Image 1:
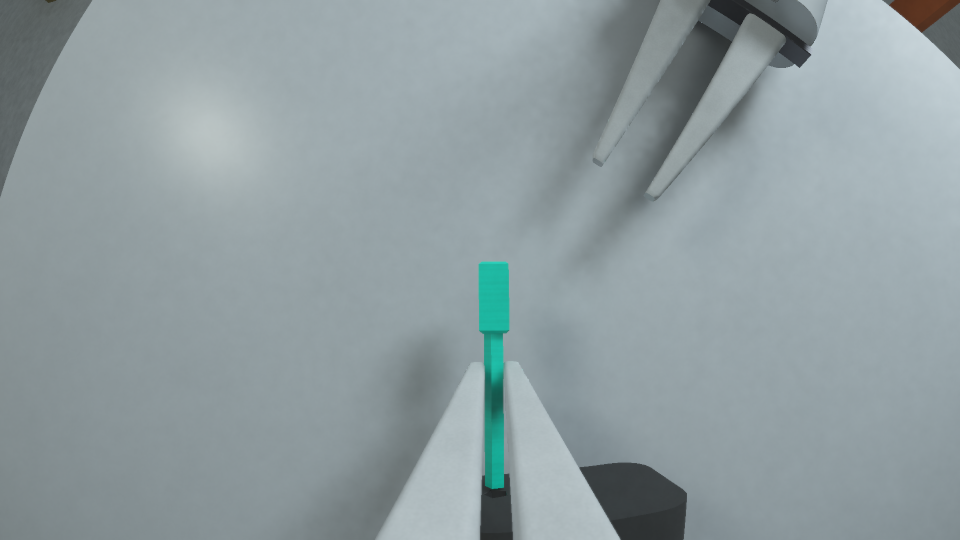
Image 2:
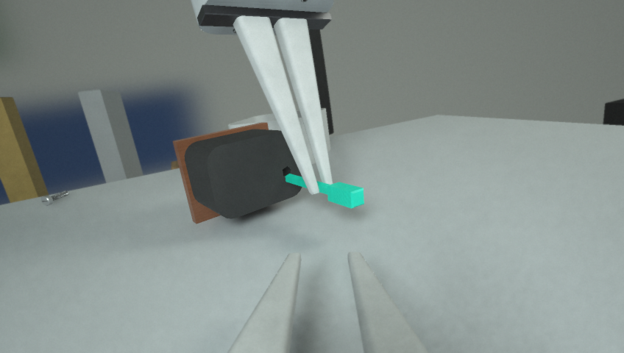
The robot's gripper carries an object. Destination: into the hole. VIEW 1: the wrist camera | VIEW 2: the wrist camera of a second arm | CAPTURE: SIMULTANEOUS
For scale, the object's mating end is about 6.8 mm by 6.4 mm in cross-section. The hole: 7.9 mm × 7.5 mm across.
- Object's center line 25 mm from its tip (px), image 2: (307, 183)
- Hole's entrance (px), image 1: (496, 493)
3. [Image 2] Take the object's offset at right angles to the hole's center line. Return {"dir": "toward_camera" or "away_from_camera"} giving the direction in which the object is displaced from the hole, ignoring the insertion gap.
{"dir": "away_from_camera"}
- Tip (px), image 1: (495, 485)
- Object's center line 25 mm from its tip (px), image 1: (495, 416)
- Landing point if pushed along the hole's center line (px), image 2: (287, 177)
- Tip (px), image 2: (288, 178)
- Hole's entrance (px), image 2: (286, 171)
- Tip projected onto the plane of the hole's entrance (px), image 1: (495, 488)
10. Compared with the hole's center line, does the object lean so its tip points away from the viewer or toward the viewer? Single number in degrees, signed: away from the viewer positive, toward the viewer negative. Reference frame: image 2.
2
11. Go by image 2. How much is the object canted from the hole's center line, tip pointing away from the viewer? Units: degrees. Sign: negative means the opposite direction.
2
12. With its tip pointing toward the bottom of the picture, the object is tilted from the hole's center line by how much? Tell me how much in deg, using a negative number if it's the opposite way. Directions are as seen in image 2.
-1
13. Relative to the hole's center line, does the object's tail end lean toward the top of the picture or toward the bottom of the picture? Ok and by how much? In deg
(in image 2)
Down, 1 deg
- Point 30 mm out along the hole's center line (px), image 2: (310, 177)
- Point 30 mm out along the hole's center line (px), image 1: (492, 408)
